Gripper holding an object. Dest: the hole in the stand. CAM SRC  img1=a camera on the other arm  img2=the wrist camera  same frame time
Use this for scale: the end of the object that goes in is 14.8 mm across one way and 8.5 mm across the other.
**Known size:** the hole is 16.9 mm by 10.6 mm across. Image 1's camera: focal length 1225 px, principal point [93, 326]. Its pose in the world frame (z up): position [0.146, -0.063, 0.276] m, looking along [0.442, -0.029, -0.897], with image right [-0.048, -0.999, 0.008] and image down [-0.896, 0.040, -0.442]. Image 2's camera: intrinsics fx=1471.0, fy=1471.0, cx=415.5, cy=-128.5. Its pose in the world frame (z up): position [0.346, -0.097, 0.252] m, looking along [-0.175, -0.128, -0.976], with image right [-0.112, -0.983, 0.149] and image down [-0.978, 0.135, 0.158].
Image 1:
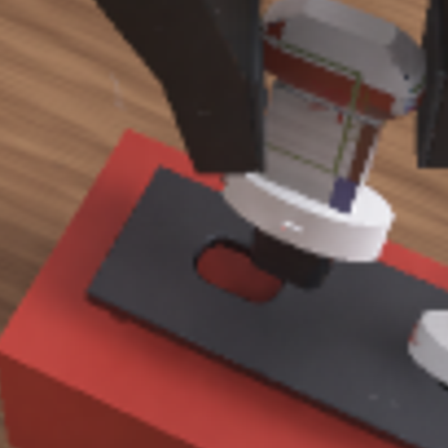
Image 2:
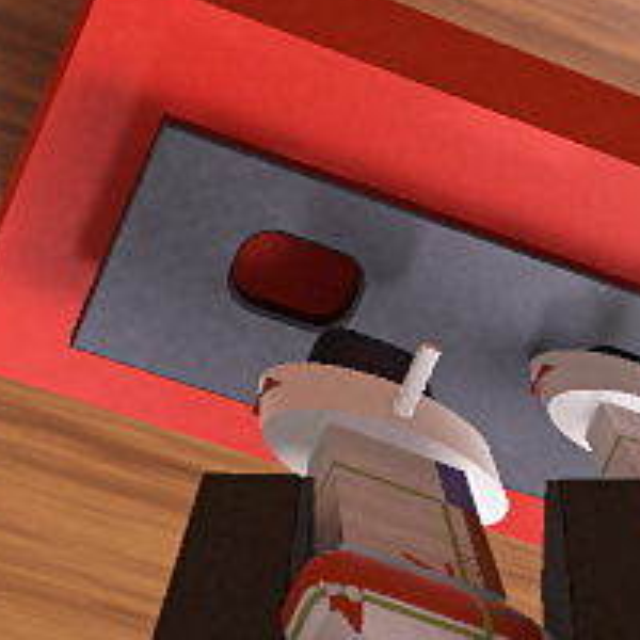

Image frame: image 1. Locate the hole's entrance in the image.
[240, 267]
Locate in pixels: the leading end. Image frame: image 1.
[289, 262]
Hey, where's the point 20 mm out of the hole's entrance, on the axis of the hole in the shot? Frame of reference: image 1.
[253, 213]
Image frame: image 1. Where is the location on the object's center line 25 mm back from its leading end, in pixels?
[309, 181]
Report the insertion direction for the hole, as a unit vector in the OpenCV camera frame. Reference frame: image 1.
[-0.01, 0.44, 0.90]
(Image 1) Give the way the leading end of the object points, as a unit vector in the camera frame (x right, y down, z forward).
[0.01, 0.48, 0.88]
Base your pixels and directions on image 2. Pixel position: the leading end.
[364, 368]
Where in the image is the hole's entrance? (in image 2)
[297, 282]
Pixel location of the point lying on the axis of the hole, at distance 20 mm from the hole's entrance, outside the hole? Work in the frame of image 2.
[308, 354]
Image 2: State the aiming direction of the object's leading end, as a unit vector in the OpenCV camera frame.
[-0.13, -0.12, 0.98]
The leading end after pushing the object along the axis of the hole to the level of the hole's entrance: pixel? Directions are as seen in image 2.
[353, 319]
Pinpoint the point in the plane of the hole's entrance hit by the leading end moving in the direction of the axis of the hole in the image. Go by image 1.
[279, 296]
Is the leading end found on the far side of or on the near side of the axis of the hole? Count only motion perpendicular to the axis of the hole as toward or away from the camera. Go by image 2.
Far side
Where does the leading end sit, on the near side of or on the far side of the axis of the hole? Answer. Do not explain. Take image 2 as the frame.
Far side
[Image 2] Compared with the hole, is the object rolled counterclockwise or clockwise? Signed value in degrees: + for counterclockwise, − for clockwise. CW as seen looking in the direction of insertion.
-1
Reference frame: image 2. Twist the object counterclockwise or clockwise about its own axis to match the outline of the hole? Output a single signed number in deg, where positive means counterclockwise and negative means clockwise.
1
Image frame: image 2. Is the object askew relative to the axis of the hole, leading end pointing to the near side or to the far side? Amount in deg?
Far side, 3°
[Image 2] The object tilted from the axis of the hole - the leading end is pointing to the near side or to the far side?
Far side
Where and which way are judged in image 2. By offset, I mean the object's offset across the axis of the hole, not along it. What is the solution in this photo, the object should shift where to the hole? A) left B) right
A
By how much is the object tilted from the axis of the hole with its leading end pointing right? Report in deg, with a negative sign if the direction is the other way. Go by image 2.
1
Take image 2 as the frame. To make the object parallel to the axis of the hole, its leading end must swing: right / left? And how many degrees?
Left, 1°
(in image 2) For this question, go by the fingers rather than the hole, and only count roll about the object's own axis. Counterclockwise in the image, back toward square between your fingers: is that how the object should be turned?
Yes
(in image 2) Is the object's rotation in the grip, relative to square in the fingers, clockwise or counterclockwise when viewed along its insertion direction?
Clockwise
